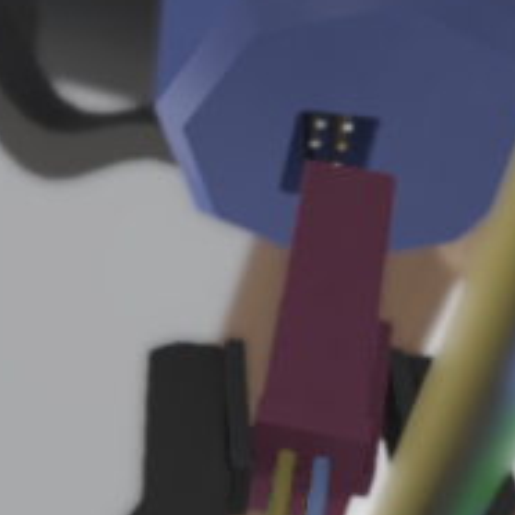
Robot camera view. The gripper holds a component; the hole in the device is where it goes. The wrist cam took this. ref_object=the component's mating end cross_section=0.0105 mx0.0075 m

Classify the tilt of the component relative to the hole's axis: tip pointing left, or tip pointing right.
right
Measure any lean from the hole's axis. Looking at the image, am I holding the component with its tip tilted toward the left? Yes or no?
No
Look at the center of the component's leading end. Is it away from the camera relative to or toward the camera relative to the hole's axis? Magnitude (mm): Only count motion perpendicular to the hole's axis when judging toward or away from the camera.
toward, 3.6 mm
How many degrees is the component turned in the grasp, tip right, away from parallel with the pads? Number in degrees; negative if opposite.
10
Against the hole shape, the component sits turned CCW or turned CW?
CCW
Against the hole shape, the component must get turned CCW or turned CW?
CW
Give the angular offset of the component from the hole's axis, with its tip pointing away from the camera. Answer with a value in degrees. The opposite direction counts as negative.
1
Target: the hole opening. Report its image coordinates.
(329, 156)
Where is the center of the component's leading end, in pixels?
(342, 208)
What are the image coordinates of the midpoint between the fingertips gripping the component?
(310, 367)
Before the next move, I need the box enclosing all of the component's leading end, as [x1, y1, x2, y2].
[290, 156, 398, 256]
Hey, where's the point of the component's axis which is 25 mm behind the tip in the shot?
(303, 456)
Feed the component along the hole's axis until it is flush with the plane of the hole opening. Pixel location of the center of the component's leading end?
(337, 127)
